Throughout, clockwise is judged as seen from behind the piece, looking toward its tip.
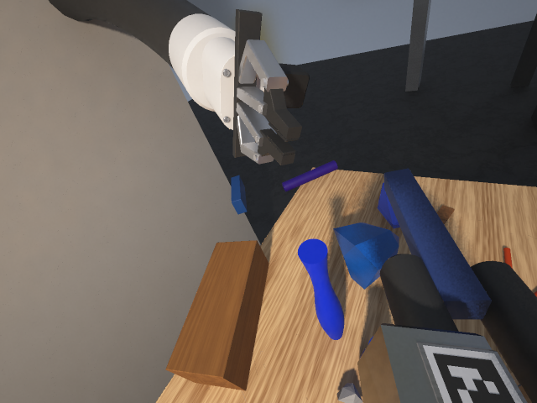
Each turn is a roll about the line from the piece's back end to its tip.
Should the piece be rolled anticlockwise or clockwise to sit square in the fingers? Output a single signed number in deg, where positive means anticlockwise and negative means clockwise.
-18
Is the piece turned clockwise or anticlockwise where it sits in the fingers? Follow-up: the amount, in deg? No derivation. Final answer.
Anticlockwise, 18°
